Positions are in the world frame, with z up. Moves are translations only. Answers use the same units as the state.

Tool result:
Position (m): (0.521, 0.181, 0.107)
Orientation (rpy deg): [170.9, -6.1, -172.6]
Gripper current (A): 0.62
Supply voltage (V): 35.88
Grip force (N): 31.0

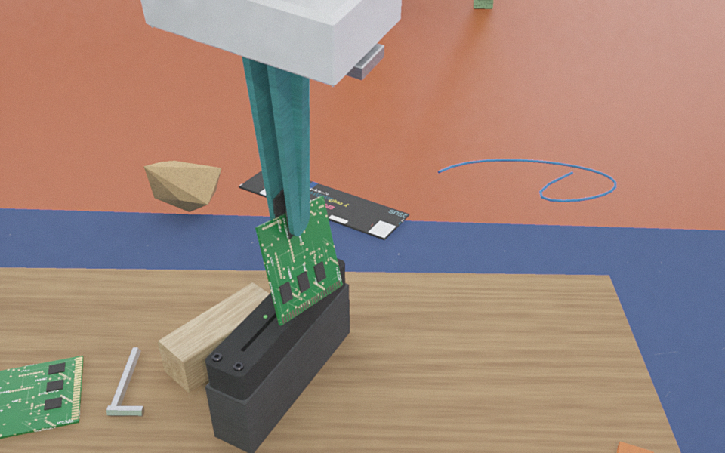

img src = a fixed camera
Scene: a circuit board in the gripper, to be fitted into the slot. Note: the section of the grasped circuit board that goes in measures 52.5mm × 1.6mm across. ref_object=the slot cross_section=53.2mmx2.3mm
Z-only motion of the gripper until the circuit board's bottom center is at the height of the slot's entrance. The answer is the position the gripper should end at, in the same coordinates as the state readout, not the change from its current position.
(0.521, 0.181, 0.098)
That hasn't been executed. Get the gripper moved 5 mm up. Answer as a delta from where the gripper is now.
(0.000, 0.000, 0.005)
